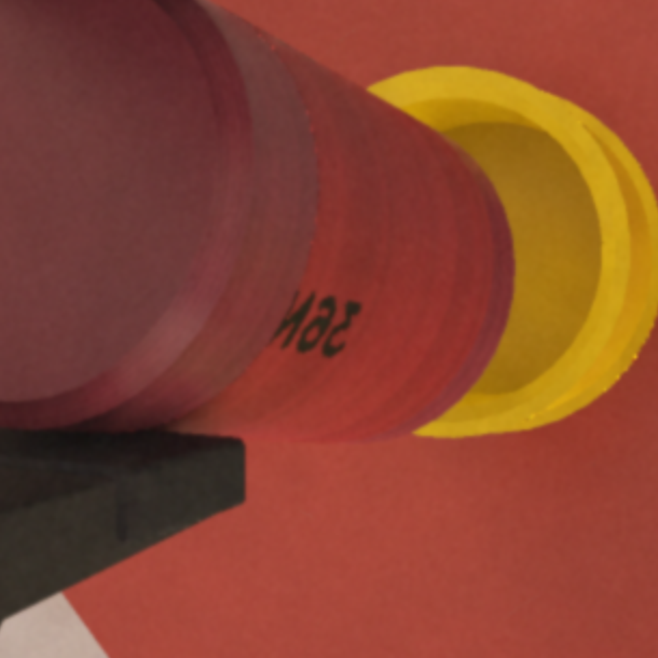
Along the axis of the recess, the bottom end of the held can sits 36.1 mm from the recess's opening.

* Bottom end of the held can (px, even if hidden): (367, 279)
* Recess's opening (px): (444, 250)
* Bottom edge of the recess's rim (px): (444, 407)
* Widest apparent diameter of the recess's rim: 312 px
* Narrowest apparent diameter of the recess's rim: 301 px
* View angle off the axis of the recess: 14°
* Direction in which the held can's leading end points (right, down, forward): [0.38, 0.16, 0.91]
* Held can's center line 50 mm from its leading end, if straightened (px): (184, 268)
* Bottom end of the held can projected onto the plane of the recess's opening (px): (443, 283)
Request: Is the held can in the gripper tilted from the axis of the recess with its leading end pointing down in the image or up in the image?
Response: Down
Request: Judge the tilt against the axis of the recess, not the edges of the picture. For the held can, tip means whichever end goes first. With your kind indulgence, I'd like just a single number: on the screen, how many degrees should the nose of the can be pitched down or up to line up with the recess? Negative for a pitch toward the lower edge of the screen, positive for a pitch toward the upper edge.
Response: +6°
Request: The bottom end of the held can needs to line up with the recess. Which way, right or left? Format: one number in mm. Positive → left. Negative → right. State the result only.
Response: -0.1
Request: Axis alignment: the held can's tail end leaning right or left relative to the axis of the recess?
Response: Left
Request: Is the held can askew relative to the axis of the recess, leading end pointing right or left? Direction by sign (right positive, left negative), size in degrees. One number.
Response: 9
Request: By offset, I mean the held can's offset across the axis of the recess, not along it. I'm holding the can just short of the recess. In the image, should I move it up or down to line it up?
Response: up
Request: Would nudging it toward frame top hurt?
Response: No
